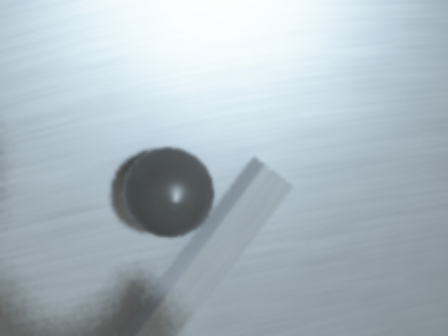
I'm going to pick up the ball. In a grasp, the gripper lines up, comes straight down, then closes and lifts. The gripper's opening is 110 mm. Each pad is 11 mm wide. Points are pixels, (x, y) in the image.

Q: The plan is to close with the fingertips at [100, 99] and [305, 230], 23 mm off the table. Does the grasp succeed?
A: No.
